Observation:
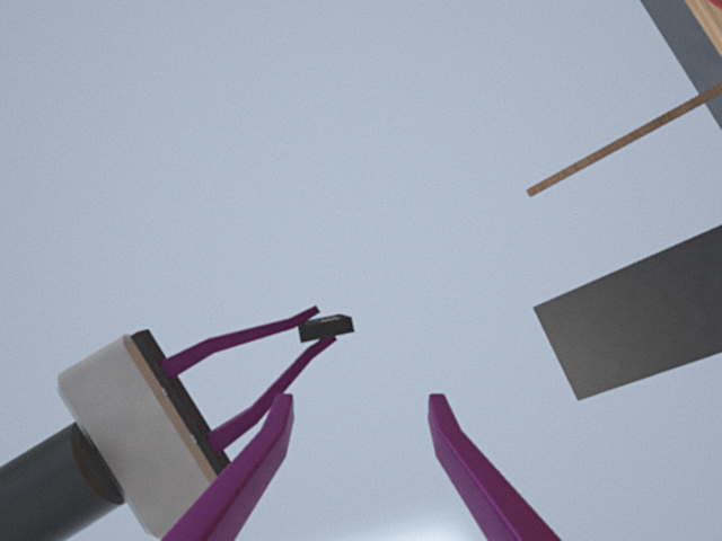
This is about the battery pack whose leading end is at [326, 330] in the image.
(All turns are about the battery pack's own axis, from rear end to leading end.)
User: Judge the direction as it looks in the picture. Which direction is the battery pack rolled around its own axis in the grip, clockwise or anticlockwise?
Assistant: clockwise
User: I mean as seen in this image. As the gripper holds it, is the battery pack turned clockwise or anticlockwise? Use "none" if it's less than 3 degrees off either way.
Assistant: clockwise
